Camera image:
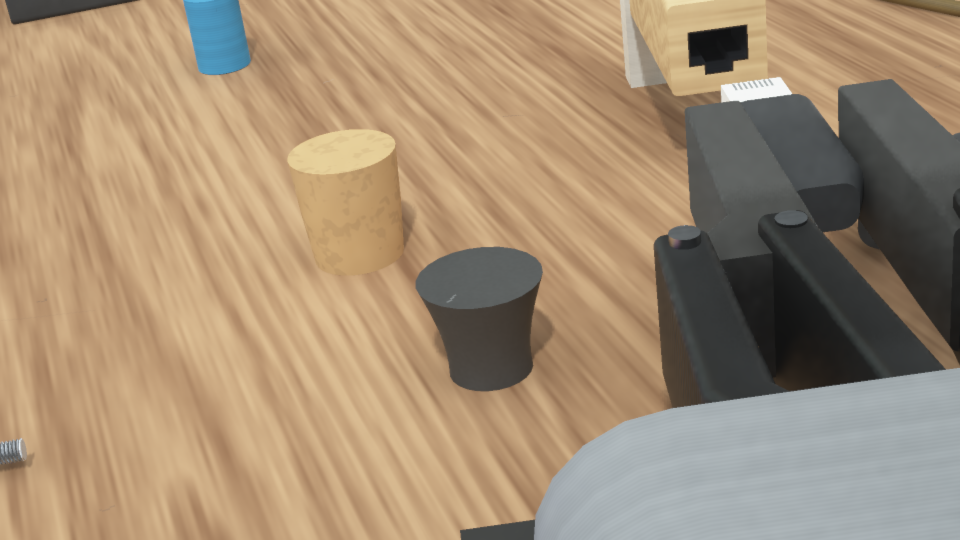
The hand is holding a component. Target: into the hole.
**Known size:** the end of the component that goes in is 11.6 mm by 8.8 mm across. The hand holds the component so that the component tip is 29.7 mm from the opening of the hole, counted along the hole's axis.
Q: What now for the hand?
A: It's lined up and straight, so push it straight in.
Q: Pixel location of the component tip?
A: (750, 96)
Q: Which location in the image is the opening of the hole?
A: (718, 45)
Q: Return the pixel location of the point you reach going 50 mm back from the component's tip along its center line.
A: (820, 205)
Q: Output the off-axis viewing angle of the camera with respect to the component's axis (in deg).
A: 25.2°
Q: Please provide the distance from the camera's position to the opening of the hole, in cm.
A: 31.9 cm
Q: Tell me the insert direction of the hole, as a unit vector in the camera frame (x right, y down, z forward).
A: [-0.07, -0.46, 0.88]
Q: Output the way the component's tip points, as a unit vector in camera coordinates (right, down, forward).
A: [-0.07, -0.46, 0.88]
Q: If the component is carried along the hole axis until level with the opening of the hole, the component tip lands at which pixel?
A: (717, 46)
